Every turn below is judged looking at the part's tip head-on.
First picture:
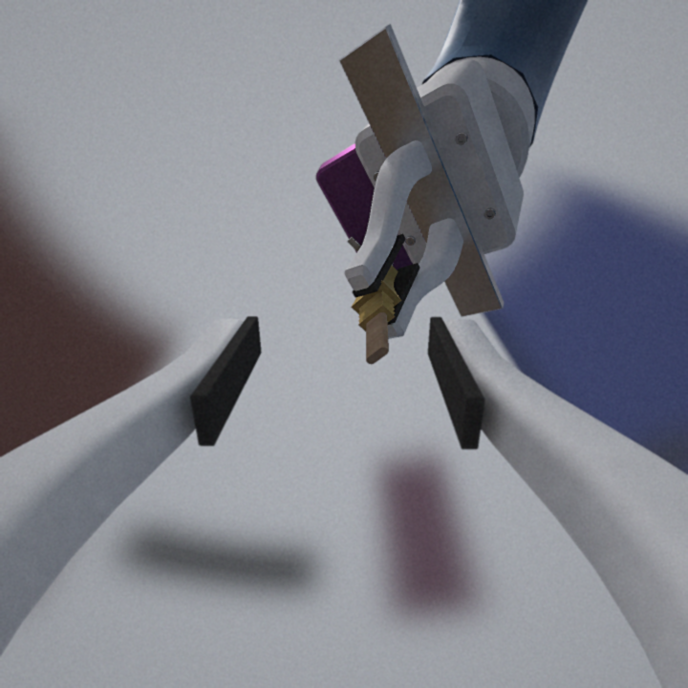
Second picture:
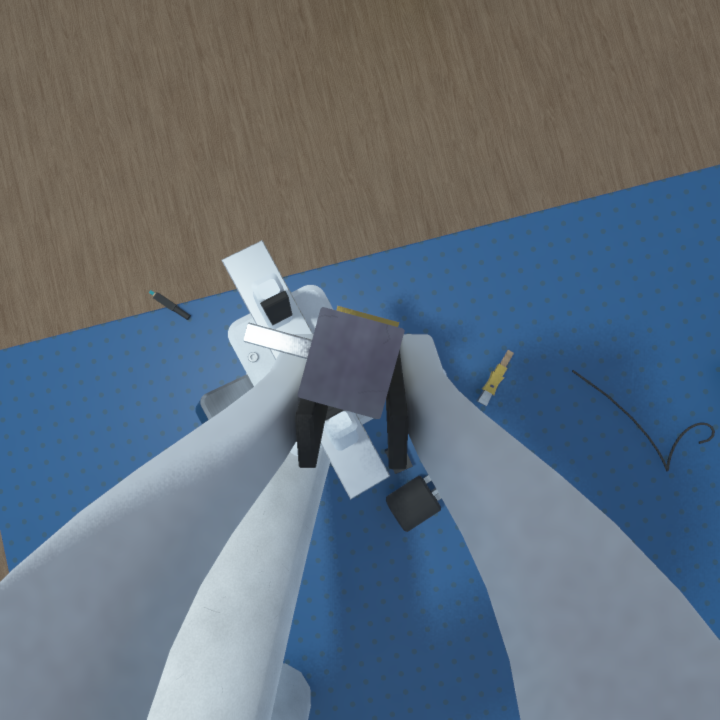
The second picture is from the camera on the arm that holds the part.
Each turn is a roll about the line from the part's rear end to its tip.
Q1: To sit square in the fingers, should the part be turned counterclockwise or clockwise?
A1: clockwise
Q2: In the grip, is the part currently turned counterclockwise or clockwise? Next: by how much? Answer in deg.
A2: counterclockwise, 15°
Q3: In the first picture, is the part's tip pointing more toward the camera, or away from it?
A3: toward
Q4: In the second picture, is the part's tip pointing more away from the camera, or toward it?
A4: away
